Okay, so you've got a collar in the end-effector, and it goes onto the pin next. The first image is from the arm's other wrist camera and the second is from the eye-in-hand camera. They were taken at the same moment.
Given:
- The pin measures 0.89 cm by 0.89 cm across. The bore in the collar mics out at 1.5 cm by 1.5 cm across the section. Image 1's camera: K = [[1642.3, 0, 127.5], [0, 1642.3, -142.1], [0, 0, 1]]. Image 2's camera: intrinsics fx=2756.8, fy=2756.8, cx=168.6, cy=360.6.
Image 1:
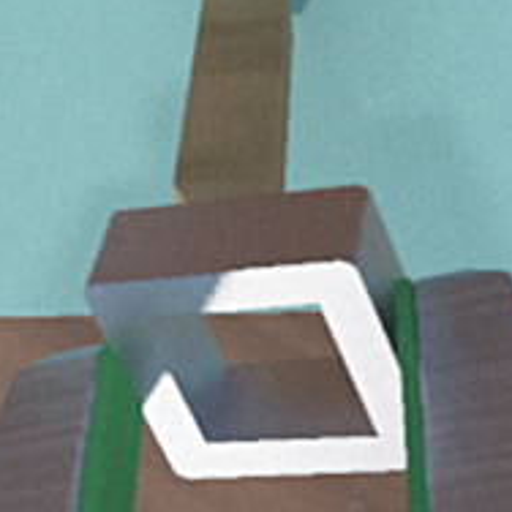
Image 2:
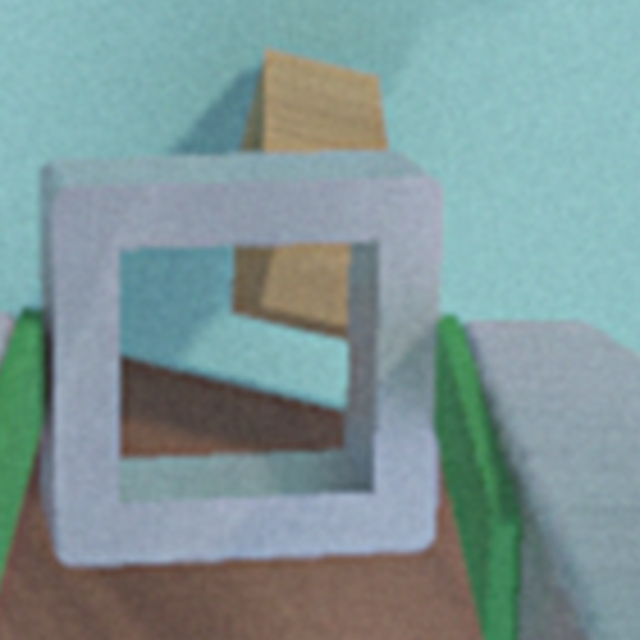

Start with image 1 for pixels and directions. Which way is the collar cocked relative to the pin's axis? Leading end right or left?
Right
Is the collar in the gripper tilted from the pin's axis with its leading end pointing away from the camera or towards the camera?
Towards
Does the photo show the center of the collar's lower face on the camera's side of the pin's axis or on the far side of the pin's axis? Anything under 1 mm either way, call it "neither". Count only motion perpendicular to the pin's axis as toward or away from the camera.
Camera's side
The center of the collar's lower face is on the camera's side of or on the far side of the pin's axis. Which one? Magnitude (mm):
3 mm to the camera's side
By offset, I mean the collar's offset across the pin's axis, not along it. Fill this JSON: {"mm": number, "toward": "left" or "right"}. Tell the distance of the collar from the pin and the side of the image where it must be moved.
{"mm": 5, "toward": "left"}
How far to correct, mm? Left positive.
5 mm
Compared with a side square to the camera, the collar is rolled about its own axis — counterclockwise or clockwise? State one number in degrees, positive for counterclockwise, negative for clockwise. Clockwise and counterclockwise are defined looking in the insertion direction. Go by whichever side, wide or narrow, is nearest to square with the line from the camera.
28
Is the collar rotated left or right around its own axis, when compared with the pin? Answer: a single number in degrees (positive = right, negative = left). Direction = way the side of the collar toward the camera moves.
-13
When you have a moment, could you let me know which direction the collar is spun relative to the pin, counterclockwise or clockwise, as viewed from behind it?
Counterclockwise
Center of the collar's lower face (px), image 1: (279, 294)
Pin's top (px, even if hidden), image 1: (226, 233)
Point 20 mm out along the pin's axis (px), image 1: (209, 395)
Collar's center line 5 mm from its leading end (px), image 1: (268, 342)
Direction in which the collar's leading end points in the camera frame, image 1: [0.25, -0.54, 0.80]
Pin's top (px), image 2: (315, 274)
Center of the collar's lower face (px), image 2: (224, 336)
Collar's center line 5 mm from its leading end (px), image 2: (238, 357)
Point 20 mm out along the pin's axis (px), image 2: (320, 382)
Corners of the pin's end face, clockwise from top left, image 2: (282, 221), (370, 243), (347, 326), (259, 305)
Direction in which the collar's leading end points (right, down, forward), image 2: [-0.14, -0.26, 0.96]
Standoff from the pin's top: 11 mm
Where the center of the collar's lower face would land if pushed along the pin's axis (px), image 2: (227, 281)
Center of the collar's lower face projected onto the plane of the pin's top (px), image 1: (283, 214)
